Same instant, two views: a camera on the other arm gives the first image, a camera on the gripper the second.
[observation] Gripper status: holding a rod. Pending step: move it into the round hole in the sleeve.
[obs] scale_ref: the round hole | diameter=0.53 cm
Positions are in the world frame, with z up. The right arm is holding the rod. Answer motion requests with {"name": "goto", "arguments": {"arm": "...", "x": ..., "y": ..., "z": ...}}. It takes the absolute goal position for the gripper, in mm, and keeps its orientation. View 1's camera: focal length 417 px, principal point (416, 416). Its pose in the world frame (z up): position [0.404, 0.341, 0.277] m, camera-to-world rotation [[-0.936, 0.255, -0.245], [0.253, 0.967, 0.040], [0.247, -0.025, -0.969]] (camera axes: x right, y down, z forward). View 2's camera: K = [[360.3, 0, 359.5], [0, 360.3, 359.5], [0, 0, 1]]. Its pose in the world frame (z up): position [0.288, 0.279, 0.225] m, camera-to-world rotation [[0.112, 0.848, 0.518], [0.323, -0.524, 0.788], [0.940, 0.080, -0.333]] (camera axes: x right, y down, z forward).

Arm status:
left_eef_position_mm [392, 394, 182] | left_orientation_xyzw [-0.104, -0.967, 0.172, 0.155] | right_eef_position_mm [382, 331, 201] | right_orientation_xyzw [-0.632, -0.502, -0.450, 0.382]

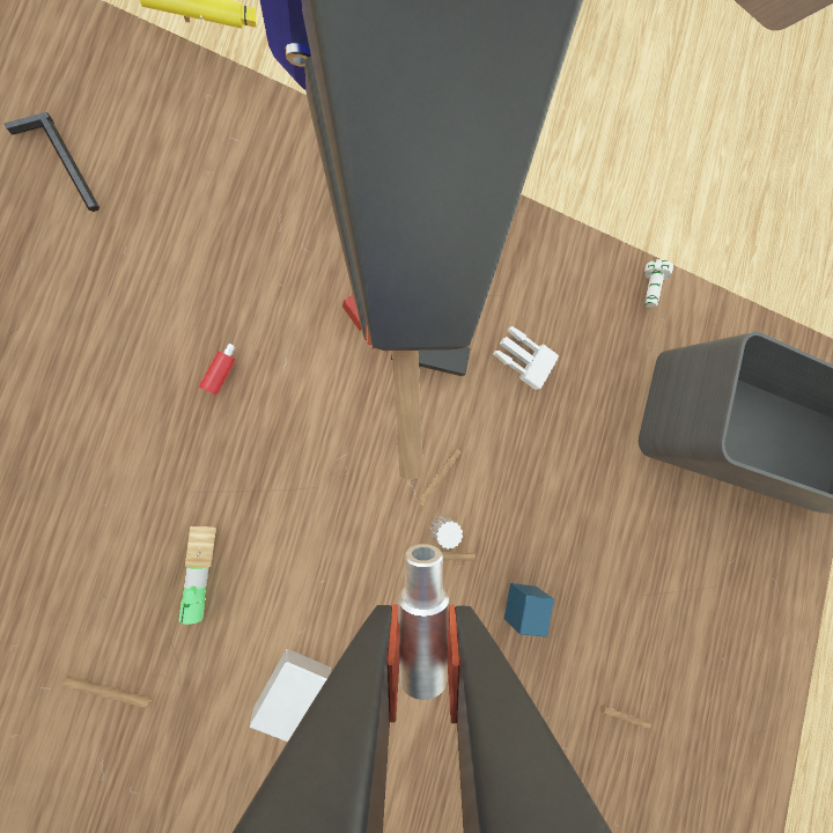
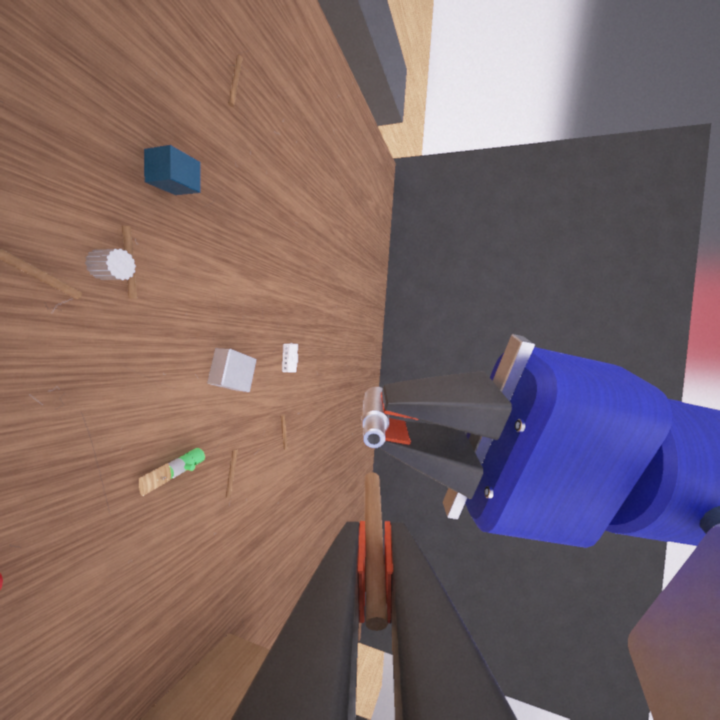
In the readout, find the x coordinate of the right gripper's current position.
382
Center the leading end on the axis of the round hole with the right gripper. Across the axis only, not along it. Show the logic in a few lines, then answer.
Now at [382, 331, 201]
Move by [-3, 1, 0]
x: 382 - 3 = 379
y: 331 + 1 = 332
z: 201 + 0 = 201
So: {"name": "goto", "arguments": {"arm": "right", "x": 379, "y": 332, "z": 201}}
